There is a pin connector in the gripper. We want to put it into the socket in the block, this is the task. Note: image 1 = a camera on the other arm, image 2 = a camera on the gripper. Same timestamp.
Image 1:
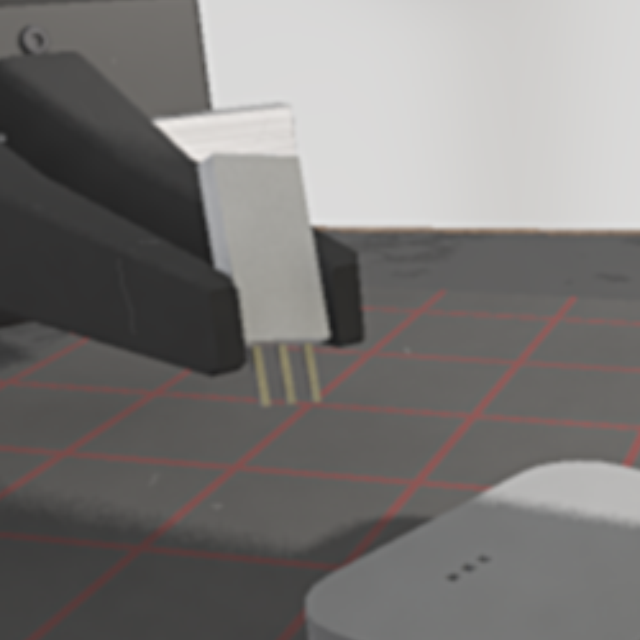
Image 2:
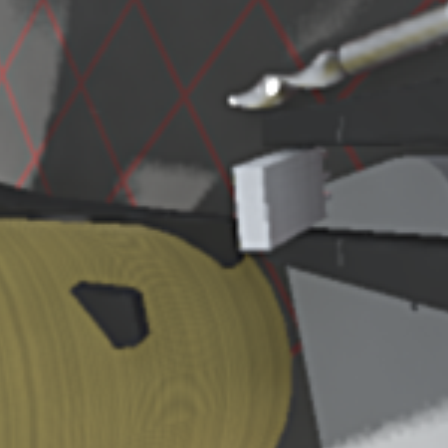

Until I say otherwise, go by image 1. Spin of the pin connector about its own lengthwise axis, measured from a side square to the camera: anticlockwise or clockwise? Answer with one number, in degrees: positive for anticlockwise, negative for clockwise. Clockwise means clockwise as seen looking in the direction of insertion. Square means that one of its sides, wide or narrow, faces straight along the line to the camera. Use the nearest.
+26.3
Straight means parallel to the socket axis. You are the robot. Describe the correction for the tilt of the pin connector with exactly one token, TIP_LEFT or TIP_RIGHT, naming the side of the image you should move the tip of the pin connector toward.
TIP_LEFT
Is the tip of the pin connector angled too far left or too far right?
Too far right
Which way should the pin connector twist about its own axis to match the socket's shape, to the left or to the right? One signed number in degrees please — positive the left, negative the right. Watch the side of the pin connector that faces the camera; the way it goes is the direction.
-15.7
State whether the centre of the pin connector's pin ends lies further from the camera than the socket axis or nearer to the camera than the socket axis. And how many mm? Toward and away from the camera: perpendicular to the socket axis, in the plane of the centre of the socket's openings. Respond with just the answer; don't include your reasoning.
nearer, 6.4 mm
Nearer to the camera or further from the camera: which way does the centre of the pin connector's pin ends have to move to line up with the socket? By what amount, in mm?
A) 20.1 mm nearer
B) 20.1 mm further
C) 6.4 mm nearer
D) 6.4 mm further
D
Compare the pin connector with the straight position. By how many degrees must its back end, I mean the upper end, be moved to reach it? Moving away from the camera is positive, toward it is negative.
-24.4°
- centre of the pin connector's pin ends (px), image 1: (290, 404)
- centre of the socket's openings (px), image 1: (468, 567)
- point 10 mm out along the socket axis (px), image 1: (465, 502)
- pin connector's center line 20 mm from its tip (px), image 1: (263, 242)
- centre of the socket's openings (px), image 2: (409, 288)
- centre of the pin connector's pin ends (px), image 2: (327, 174)
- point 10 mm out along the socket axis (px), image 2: (373, 293)
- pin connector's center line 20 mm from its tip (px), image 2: (280, 195)
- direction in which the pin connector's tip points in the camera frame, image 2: [0.48, -0.19, 0.86]
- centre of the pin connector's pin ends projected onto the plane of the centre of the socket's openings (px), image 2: (433, 172)
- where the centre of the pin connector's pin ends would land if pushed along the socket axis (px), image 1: (313, 600)
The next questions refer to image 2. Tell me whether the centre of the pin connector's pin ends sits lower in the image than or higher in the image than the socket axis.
higher
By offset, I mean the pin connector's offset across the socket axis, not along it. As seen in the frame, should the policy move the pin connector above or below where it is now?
Below
